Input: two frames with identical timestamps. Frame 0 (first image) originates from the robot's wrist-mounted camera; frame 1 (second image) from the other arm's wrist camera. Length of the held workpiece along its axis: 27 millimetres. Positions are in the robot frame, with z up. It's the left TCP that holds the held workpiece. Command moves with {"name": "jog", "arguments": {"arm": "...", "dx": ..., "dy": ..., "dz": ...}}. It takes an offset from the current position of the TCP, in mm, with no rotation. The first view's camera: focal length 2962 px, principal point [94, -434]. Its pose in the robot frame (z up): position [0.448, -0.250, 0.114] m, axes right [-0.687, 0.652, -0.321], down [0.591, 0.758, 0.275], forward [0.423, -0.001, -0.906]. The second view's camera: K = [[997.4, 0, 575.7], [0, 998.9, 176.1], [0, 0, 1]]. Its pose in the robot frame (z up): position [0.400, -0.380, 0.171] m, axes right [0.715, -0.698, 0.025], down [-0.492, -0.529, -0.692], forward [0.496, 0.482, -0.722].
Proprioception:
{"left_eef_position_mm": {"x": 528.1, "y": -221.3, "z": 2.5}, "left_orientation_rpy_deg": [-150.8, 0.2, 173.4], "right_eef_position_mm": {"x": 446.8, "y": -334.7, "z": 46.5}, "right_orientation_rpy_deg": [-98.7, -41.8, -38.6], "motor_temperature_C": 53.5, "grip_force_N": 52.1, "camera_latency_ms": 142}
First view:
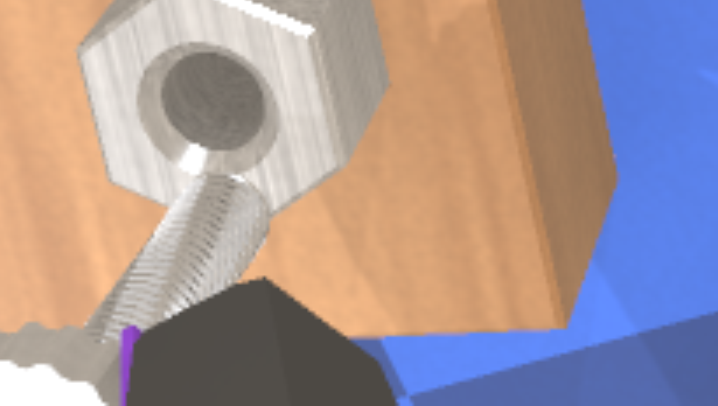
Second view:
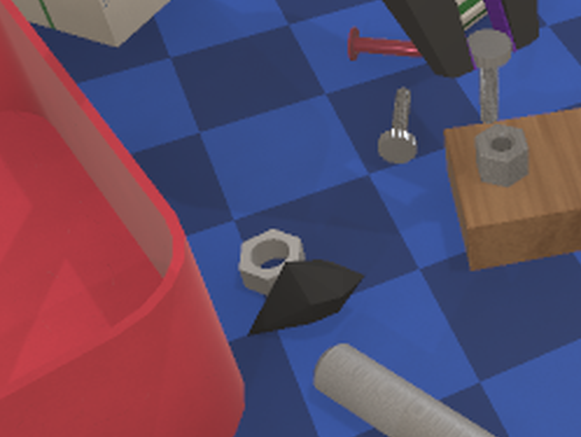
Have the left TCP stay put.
{"name": "jog", "arguments": {"arm": "left", "dx": 0.0, "dy": 0.0, "dz": 0.0}}
